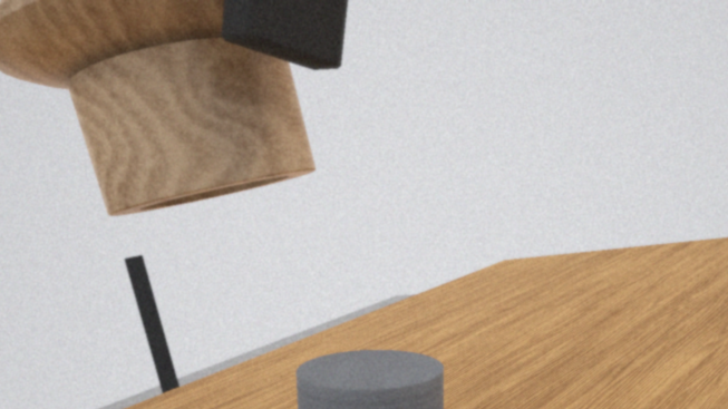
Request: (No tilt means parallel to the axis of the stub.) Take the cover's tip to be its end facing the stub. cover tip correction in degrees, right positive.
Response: -12.1
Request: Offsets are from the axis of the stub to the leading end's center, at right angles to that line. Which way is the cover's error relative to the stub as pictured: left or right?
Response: Left
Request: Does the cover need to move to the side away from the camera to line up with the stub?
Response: No
